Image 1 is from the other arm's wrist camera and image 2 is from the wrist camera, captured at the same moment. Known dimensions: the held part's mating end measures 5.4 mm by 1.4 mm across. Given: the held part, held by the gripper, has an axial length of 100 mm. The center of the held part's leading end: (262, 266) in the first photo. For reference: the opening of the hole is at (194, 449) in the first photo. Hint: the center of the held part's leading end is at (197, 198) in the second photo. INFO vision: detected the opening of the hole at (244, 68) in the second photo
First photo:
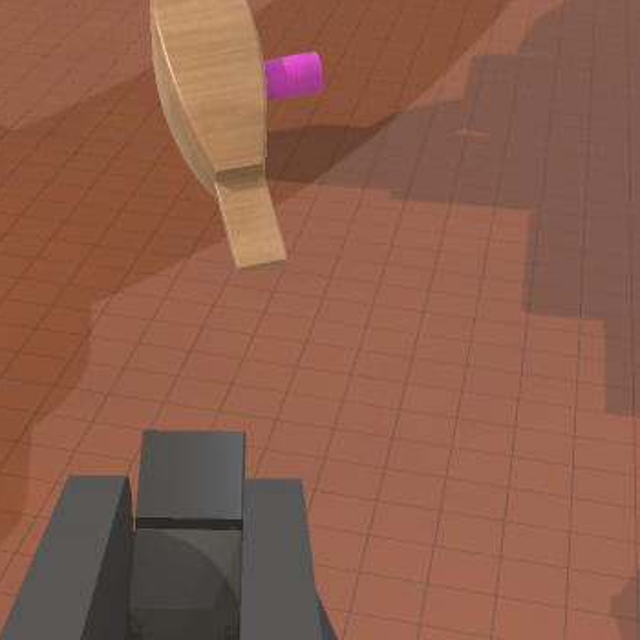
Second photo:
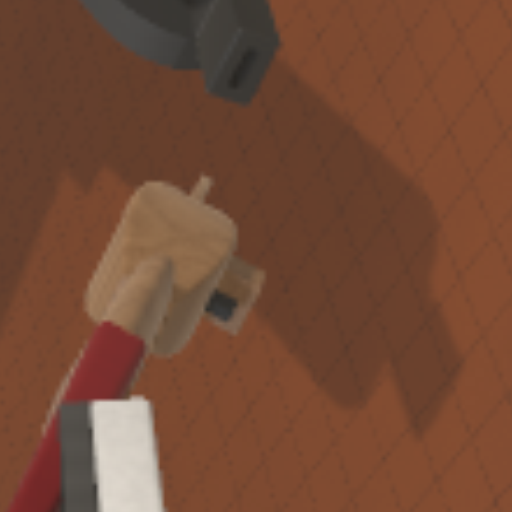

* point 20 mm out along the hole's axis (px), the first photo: (201, 319)
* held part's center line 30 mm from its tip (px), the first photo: (201, 45)
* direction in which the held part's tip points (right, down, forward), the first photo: [0.20, 0.88, -0.44]
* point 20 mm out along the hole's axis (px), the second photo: (267, 161)
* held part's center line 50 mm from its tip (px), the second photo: (126, 334)
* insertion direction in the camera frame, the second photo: [-0.04, -0.39, 0.92]
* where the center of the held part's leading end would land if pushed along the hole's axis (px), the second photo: (178, 96)
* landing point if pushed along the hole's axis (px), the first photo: (261, 405)
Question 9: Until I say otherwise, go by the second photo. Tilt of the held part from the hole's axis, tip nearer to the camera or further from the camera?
further
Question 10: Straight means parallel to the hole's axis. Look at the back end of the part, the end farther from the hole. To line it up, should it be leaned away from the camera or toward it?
Away
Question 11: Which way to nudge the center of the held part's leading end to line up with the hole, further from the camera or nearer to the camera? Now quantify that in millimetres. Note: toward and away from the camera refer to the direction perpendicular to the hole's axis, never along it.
nearer, 2 mm
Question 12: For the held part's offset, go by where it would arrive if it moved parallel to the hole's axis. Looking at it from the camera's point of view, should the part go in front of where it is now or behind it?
front
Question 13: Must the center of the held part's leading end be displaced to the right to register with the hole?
yes
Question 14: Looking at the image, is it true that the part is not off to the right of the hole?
Yes
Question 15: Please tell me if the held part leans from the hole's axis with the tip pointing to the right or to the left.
right
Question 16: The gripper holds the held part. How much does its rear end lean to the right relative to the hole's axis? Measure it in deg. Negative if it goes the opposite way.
-9
